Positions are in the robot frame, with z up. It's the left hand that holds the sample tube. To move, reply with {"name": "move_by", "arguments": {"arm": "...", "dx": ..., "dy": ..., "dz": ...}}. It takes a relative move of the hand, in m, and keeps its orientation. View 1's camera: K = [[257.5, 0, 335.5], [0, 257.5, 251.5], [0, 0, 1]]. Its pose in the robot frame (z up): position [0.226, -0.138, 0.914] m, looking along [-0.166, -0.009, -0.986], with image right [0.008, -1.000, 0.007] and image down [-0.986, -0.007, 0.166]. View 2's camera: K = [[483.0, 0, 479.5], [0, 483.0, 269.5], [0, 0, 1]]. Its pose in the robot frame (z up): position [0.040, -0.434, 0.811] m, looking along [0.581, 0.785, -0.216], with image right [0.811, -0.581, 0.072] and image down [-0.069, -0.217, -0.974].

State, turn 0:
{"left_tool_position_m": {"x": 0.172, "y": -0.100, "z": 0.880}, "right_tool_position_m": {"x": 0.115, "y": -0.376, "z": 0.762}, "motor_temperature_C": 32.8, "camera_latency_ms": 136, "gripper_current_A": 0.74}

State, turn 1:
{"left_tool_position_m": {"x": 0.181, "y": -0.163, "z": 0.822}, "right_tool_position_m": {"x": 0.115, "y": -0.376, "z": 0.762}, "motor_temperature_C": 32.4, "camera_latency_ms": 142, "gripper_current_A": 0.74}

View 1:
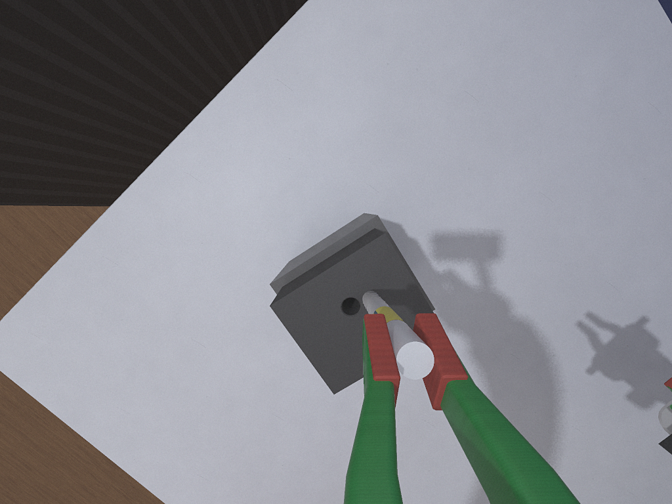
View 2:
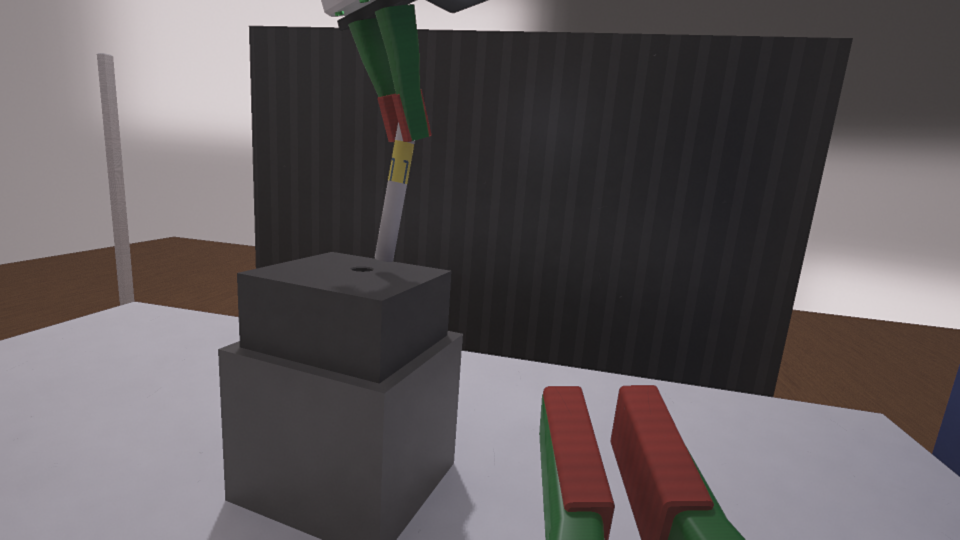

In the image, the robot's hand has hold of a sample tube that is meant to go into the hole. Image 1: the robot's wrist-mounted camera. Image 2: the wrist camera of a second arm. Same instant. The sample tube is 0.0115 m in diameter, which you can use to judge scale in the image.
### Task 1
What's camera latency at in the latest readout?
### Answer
142 ms
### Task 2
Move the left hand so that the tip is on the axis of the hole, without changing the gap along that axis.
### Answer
{"name": "move_by", "arguments": {"arm": "left", "dx": -0.009, "dy": 0.013, "dz": 0.000}}
